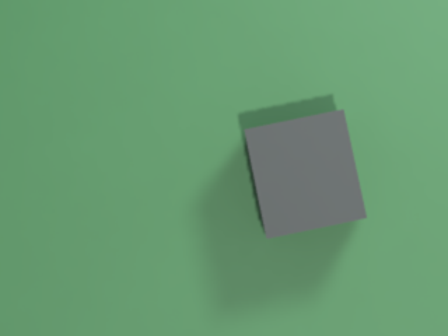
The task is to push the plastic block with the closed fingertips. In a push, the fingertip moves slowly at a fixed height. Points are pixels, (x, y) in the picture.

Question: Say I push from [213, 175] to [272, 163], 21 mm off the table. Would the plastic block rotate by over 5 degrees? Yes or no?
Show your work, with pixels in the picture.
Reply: In the picture, it goes mostly right.
The center of mass is at [304, 175].
The push's line passes above the center of mass.
Pushing right, above the center of mass, turns it clockwise.
Answer: Yes
